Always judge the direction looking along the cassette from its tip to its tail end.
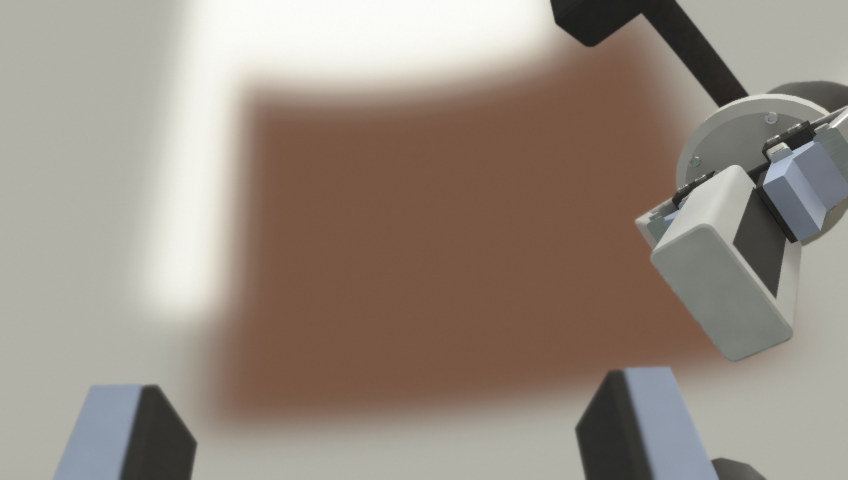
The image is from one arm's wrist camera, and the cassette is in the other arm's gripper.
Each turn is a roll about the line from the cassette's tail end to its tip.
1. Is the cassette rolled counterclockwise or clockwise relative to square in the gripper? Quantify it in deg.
Counterclockwise, 4°

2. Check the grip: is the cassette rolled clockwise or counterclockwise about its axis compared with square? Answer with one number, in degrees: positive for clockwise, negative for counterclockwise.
-4
